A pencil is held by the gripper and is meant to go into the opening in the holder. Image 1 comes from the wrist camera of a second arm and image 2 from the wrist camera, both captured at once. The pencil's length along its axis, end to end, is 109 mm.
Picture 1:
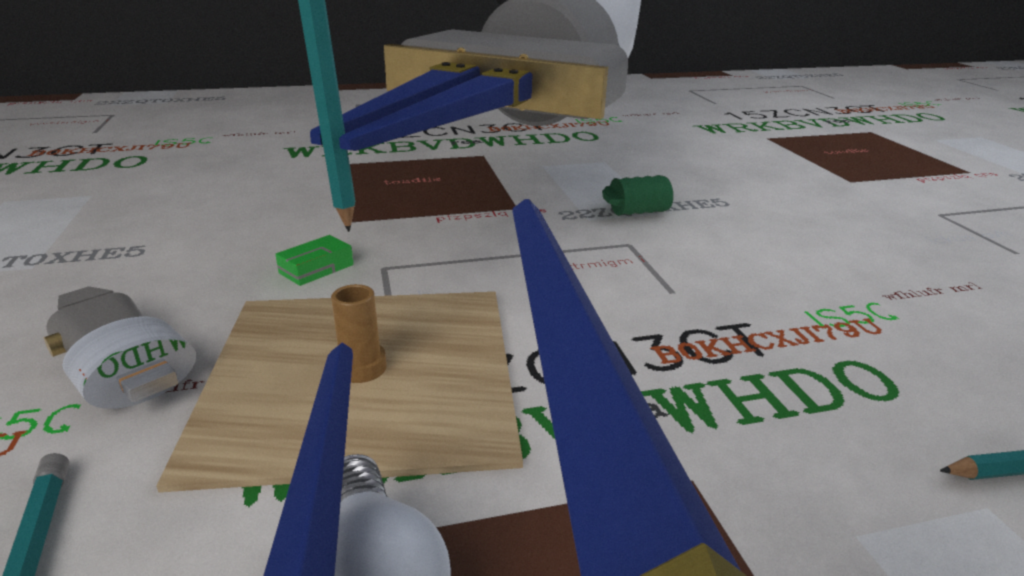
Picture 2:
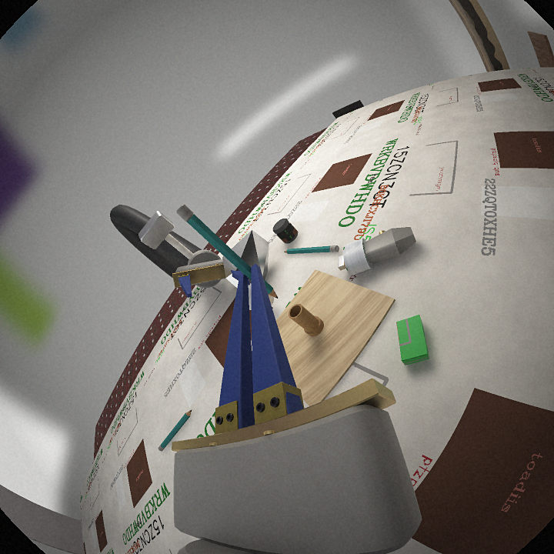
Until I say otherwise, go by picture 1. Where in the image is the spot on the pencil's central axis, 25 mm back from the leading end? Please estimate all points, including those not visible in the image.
(338, 168)

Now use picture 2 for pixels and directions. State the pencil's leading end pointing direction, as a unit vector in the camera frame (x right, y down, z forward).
[0.63, 0.62, 0.48]

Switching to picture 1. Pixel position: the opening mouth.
(352, 293)

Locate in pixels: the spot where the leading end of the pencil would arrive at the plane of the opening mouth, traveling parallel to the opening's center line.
(355, 291)

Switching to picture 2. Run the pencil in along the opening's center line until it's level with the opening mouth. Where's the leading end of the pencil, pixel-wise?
(295, 312)

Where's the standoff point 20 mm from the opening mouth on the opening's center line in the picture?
(281, 300)

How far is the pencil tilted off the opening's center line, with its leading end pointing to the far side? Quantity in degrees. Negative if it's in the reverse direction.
-2.3

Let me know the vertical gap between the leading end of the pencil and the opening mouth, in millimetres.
25.9

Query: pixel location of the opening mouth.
(295, 311)

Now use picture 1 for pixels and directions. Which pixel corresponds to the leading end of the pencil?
(348, 231)

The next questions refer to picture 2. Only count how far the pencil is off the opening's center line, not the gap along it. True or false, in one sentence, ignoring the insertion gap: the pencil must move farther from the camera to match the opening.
True, it must move farther from the camera.

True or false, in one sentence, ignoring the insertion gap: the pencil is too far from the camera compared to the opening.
False, it is not too far from the camera.

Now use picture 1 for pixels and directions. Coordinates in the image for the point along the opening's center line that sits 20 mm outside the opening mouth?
(347, 247)

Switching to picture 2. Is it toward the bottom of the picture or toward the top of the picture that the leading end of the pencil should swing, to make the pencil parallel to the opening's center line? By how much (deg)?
1.7 degrees up

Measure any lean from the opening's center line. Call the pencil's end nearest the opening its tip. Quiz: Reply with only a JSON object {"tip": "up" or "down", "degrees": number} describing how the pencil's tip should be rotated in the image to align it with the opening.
{"tip": "up", "degrees": 1.7}

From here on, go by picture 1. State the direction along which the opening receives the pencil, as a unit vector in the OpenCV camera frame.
[-0.02, 0.87, 0.49]

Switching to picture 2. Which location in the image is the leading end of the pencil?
(277, 298)

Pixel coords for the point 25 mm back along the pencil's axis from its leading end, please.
(258, 280)

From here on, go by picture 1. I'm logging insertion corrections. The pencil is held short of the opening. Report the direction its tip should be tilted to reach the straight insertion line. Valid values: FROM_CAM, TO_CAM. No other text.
TO_CAM
